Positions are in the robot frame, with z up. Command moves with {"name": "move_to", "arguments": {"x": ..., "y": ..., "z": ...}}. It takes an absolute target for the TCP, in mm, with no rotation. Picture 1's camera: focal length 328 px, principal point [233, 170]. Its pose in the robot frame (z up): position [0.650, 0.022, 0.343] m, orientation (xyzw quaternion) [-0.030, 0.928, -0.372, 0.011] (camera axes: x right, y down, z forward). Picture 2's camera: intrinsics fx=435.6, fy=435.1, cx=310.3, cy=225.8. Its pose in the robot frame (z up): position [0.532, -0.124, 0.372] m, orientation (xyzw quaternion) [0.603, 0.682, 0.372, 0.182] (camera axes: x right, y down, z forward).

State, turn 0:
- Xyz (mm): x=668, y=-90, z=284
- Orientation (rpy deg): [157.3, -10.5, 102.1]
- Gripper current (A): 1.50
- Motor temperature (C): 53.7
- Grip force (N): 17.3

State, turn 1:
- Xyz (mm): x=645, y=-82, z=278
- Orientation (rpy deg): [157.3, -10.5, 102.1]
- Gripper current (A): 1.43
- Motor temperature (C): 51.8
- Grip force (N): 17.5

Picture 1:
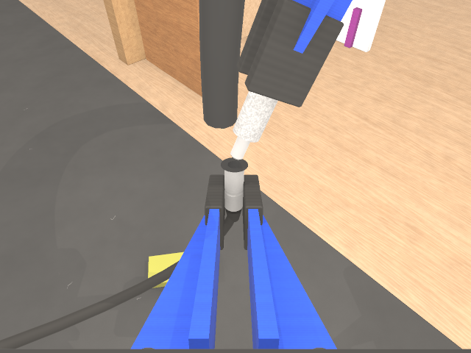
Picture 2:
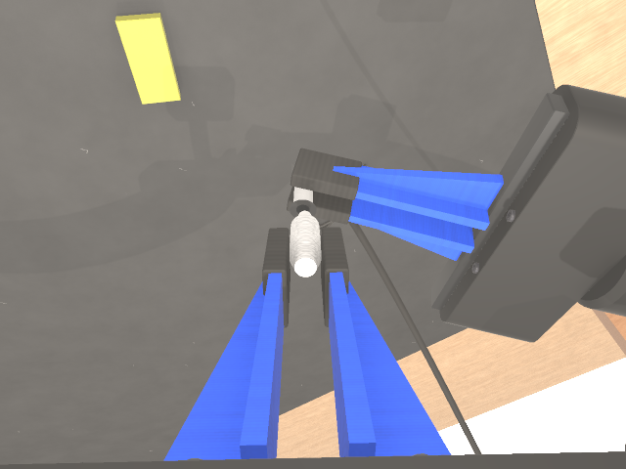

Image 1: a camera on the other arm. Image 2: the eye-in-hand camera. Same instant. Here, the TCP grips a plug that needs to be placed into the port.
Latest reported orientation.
[157.3, -10.5, 102.1]

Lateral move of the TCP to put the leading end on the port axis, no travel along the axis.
{"name": "move_to", "arguments": {"x": 646, "y": -83, "z": 278}}

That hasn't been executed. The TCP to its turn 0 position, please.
{"name": "move_to", "arguments": {"x": 668, "y": -90, "z": 284}}

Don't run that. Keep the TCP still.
{"name": "move_to", "arguments": {"x": 645, "y": -82, "z": 278}}
